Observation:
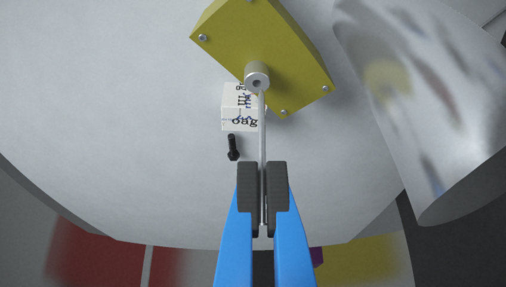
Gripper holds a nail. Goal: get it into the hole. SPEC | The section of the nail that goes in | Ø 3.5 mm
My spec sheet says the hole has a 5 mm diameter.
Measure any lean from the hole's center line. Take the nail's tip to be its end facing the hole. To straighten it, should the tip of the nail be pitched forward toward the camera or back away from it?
The tip should be pitched back away from the camera.

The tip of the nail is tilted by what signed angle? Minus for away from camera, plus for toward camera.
+19°

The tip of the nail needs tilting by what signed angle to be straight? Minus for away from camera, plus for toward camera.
-19°

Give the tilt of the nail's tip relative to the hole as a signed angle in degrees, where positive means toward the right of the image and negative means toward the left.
+2°

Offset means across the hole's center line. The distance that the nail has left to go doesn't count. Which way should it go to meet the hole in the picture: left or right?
Left
